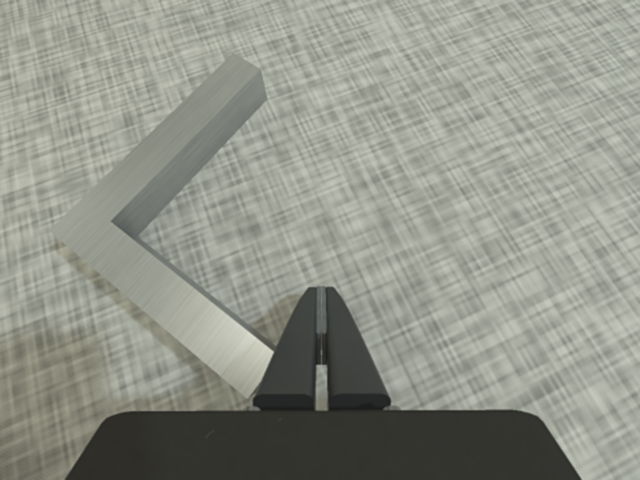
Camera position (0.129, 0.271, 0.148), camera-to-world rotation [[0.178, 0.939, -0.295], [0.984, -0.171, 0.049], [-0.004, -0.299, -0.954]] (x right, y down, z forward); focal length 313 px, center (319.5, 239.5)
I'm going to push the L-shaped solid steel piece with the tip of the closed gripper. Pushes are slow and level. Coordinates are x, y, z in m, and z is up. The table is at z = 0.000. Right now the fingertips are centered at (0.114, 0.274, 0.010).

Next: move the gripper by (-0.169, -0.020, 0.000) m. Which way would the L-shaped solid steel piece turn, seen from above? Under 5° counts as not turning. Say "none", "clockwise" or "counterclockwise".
counterclockwise
